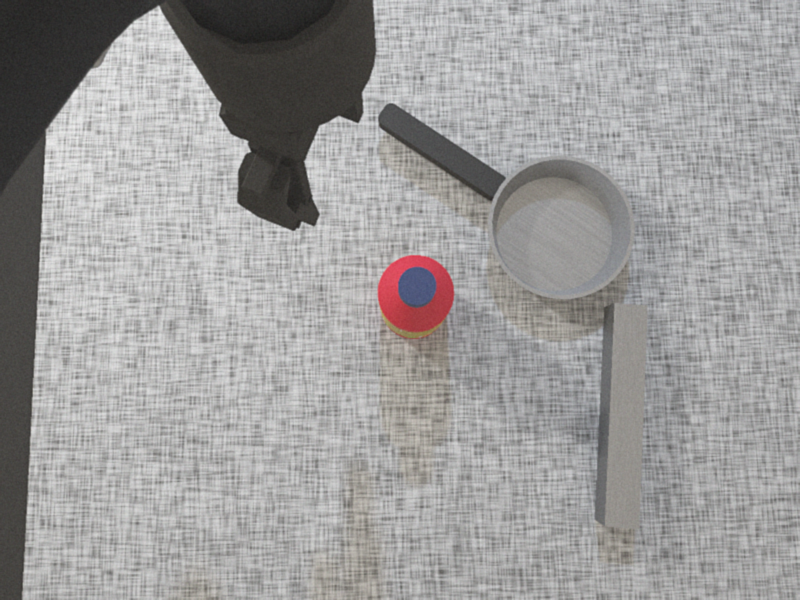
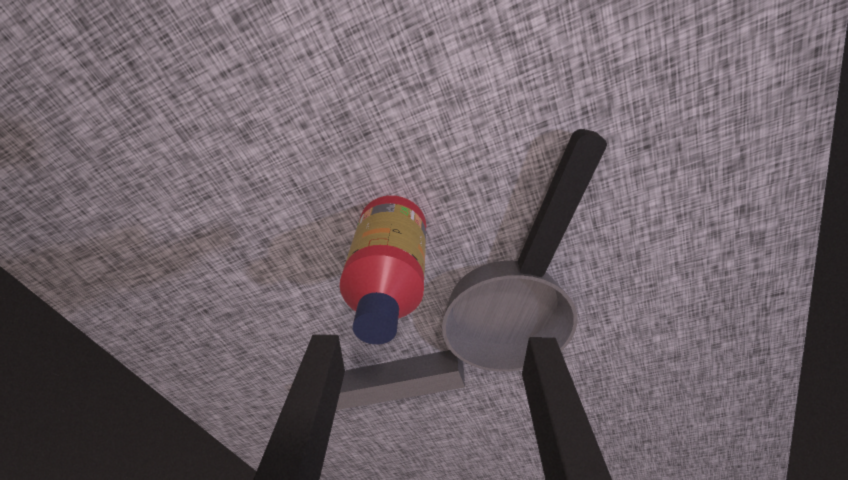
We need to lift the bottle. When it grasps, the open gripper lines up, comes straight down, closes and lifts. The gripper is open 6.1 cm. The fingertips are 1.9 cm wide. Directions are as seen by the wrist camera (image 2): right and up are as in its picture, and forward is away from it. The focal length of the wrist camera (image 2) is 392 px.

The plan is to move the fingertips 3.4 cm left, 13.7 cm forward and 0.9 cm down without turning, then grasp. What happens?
It's held firmly, and lifts cleanly.
